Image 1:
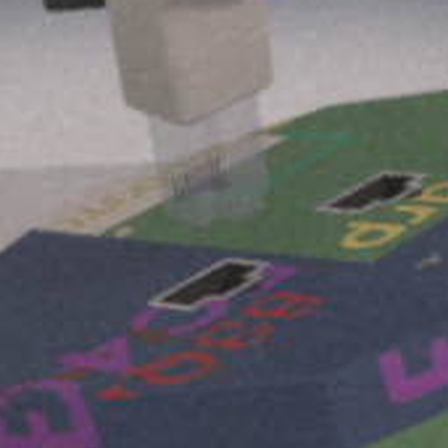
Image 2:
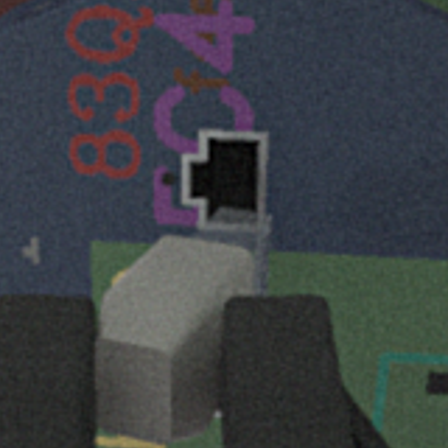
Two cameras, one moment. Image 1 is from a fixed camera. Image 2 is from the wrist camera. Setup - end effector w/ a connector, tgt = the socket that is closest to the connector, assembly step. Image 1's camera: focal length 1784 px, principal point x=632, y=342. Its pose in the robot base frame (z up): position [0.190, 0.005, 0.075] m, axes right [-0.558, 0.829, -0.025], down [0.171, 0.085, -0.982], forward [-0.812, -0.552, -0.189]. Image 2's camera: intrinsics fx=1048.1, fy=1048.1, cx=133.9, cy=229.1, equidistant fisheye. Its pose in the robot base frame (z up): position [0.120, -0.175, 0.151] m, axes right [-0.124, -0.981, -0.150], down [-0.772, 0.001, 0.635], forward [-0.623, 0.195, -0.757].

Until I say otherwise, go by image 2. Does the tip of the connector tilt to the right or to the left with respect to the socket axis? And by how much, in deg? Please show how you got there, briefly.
Tip at x=244, y=253
30 mm back along its center line: x=155, y=363
If it were straight, that would be at x=224, y=374
The difference has a component of 70.2 px to the left
At about 9.9 px/mm, that's 70.2 / 9.9 = 7.1 mm
Its tail end leans asin(7.1 / 30) = 14° that way, so its tip points to the right
Answer: right, 14 deg

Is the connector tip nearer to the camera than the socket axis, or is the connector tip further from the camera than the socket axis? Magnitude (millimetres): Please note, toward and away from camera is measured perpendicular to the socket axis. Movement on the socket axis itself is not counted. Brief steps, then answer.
Image 2: tip at x=244, y=253, socket at x=232, y=181
Image 1: tip at x=217, y=204, socket at x=209, y=283
Let g be the gap along the axis, d the offset away from image 2's camera, and s the offset to the right in image 2
s ≈ 3.2 mm
In image 2 it looks 8.5 mm out along the axis: 0.35 g + 0.94 d - 0.03 s = 8.5
In image 1 it looks 9.2 mm out along the axis: 0.95 g + 0.14 d + 0.28 s = 9.2
Solving: g = 7.8 mm, d = 6.2 mm
Answer: further, 6.2 mm

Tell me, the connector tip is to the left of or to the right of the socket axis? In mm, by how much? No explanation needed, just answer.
right, 3.2 mm

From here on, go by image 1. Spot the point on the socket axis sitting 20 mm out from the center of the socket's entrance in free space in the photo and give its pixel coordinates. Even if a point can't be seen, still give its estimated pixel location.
x=158, y=131

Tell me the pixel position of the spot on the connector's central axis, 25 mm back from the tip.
x=188, y=16

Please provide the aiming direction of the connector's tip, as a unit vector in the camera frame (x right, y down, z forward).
[0.01, 0.84, 0.54]

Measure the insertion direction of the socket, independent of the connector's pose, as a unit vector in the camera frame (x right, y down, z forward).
[0.20, 0.89, 0.40]

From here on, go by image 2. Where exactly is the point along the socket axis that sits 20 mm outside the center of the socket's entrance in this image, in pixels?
x=219, y=242

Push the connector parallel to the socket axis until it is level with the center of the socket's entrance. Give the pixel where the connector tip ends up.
x=248, y=229

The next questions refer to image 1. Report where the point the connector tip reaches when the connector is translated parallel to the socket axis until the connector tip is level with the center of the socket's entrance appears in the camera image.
x=236, y=260
